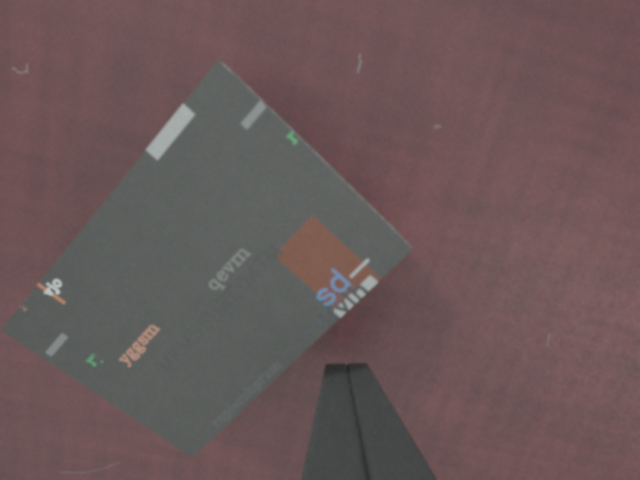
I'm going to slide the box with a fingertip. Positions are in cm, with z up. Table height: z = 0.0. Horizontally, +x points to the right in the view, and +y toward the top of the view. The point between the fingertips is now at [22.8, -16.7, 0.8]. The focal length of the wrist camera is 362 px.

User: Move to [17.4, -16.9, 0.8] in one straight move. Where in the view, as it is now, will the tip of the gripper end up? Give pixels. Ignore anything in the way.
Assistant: [156, 379]

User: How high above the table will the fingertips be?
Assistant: 0.8 cm

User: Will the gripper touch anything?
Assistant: Yes
